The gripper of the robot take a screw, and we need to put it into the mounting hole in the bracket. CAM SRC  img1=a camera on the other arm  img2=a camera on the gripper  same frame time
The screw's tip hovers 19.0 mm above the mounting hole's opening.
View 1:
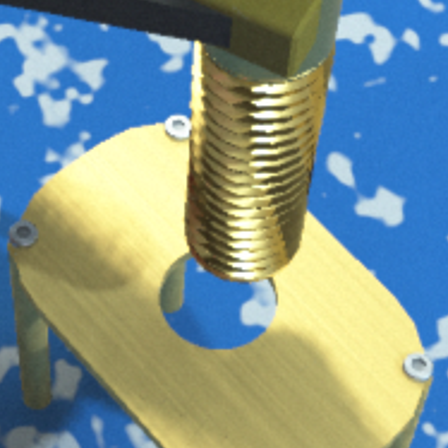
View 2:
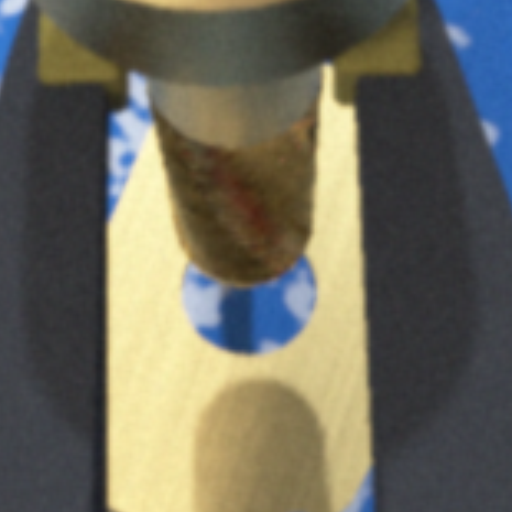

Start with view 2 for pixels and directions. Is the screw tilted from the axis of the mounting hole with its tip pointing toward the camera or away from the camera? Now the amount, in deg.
0.0°
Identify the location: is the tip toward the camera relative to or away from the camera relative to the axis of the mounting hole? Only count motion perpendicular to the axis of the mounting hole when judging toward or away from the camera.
Away
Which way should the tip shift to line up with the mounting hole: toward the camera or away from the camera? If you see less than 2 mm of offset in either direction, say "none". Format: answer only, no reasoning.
Toward
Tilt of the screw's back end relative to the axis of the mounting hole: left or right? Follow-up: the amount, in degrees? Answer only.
0.0°
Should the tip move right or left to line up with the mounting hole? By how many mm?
0 mm
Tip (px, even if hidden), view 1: (242, 233)
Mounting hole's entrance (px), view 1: (218, 296)
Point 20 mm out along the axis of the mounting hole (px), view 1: (225, 223)
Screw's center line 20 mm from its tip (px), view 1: (252, 149)
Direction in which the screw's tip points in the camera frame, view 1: [-0.01, 0.51, 0.86]
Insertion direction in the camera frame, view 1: [-0.01, 0.51, 0.86]
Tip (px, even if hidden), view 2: (244, 222)
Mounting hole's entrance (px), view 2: (248, 288)
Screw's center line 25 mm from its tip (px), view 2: (238, 144)
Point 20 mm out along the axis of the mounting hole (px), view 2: (245, 240)
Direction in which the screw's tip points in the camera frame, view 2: [0.05, 0.40, 0.92]
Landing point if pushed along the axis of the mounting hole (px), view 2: (247, 269)
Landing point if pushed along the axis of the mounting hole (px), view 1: (234, 303)
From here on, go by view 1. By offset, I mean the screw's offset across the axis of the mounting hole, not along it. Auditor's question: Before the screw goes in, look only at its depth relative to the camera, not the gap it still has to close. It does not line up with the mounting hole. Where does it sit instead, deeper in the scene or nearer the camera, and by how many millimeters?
Nearer the camera, 1 mm
